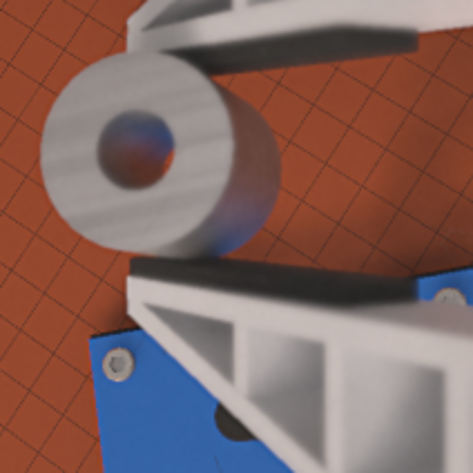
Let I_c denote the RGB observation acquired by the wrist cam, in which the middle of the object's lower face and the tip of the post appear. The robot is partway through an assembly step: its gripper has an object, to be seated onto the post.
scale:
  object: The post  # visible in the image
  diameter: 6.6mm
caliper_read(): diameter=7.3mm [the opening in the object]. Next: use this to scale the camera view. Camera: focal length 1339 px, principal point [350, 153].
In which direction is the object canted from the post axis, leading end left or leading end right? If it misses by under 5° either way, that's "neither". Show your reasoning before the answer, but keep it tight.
Leading end at [197, 173]
10 mm back along its center line: [166, 161]
If it were straight, that would be at [167, 154]
The difference has a component of 0.2 px left
At about 10.19 px/mm, that's 0.2 / 10.19 = 0.0 mm
Its tail end leans asin(0.0 / 10) = 0° that way
So: neither
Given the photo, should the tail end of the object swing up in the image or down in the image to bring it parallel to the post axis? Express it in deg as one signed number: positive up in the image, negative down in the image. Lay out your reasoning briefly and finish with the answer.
Leading end at [197, 173]
10 mm back along its center line: [166, 161]
If it were straight, that would be at [167, 154]
The difference has a component of 7.4 px down in the image
At about 10.42 px/mm, that's 7.4 / 10.42 = 0.7 mm
Its tail end leans asin(0.7 / 10) = 4° that way, so its leading end points up in the image
So: +4
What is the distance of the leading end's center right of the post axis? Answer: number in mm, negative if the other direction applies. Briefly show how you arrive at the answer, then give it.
Leading end at [197, 173], post at [238, 416]
Gap along the axis ≈ 44.5 mm
Pushed straight on, it lands at [293, 232]
Its miss has a component of 52.6 px right
Scale that way ≈ 7.36 px/mm
Offset = 52.6 / 7.36 = 7.1 mm
So: +7.1
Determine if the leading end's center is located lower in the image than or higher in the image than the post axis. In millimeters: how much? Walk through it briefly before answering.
Leading end at [197, 173], post at [238, 416]
Gap along the axis ≈ 44.5 mm
Pushed straight on, it lands at [293, 232]
Its miss has a component of 183.1 px up in the image
Scale that way ≈ 7.6 px/mm
Offset = 183.1 / 7.6 = 24.1 mm
So: higher, 24.1 mm
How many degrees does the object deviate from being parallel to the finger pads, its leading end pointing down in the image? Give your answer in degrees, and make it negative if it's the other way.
+7
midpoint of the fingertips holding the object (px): [162, 166]
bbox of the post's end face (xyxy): [214, 390, 262, 441]
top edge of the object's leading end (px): [197, 87]
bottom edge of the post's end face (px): [238, 441]
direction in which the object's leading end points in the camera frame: [0.18, 0.12, 0.98]
